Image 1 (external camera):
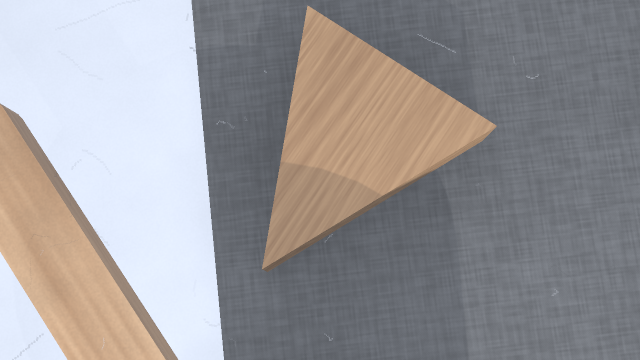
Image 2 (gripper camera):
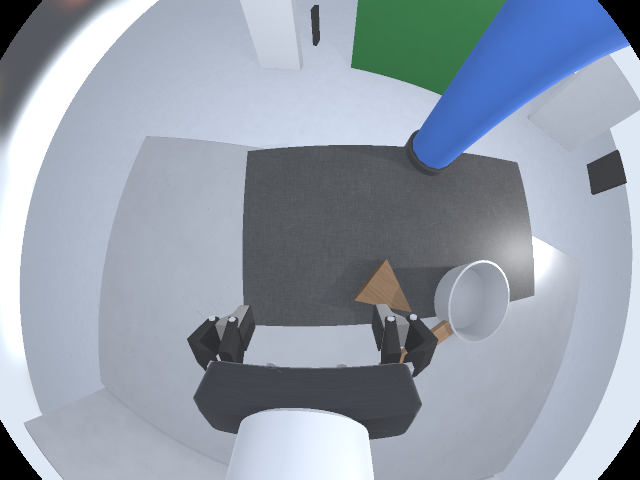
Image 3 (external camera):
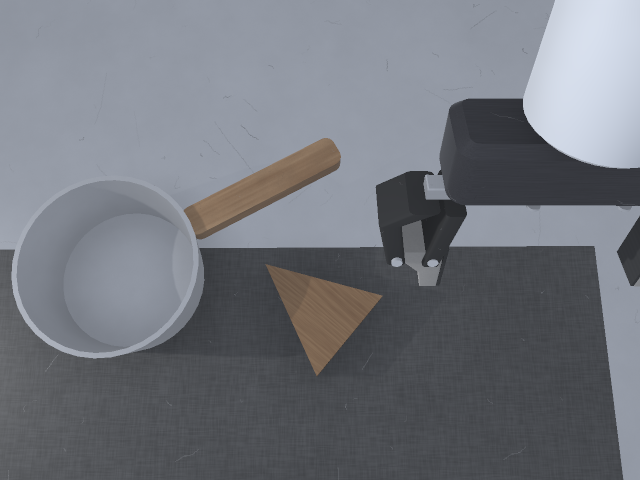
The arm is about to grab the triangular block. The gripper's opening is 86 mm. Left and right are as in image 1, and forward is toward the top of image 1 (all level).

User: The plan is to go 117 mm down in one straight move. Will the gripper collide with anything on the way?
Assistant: No
